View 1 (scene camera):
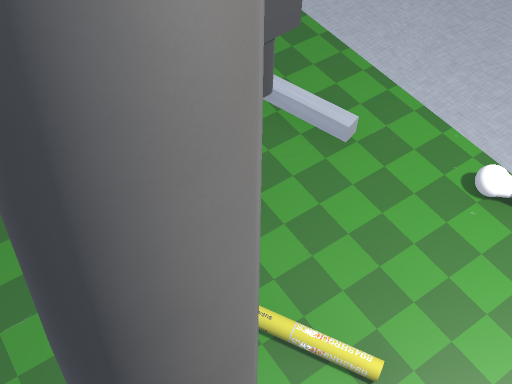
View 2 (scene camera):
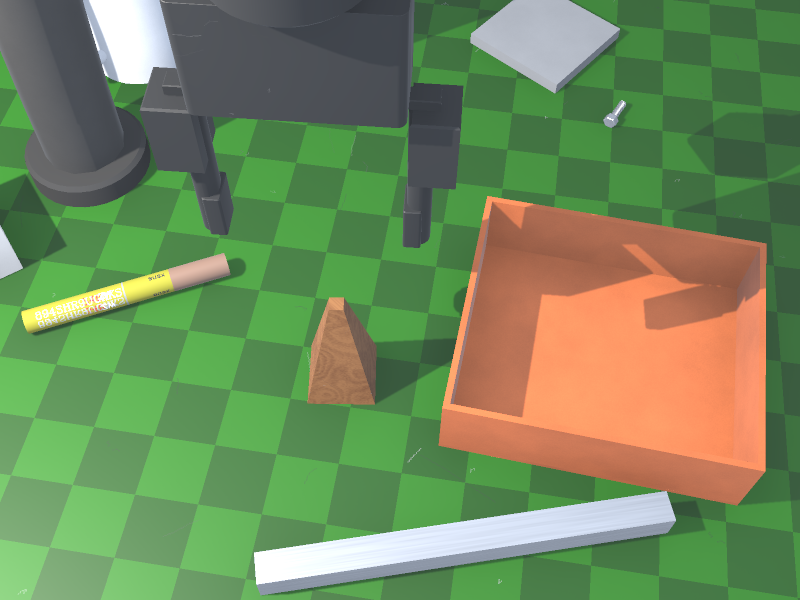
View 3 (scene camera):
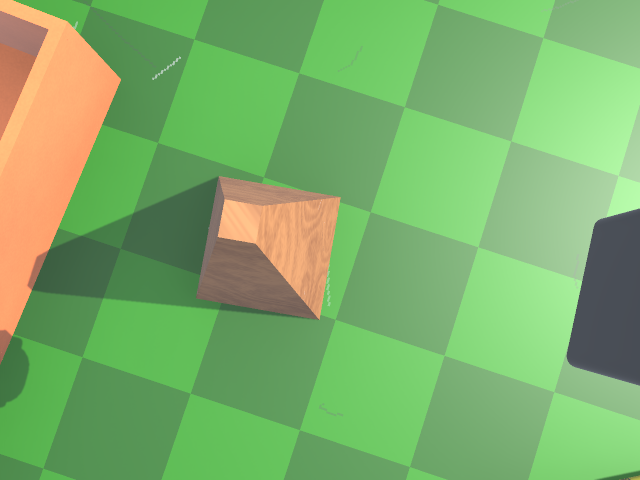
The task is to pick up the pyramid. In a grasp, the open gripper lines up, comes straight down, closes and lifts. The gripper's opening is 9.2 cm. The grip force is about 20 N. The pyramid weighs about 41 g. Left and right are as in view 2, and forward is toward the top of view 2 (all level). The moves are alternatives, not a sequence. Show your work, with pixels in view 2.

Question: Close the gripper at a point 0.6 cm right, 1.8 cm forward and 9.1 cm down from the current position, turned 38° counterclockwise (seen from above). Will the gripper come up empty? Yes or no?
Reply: Open fingertips: [273, 329] and [399, 260]
Their height above the table: 6.4 cm
Way in: clear.
The fingers overlap it by 0.6 cm from their tips.
They meet a corner or a slope.
That's too steep for friction to hold.
Answer: Yes

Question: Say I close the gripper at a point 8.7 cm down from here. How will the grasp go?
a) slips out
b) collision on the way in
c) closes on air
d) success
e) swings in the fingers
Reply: Open fingertips: [251, 309] and [402, 320]
Their height above the table: 6.8 cm
Way in: clear.
The fingers overlap it by 1.9 cm from their tips.
Width at the pads: 1.7 cm
Once gripped, the pads press on it about 10° from head-on.
Weight: about 41 g
Center of mass: [340, 354], 0.2 cm horizontally from the middle of where it's gripped
The pads can hold that.
Answer: d

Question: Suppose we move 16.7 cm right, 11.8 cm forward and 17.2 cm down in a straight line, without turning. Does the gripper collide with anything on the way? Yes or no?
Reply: Path of the gripper's tip: [317, 227] to [562, 243]
Height above the table: 15.5 cm to -1.8 cm
After 18.7 cm, a finger hits the tray at [588, 217].
Answer: Yes
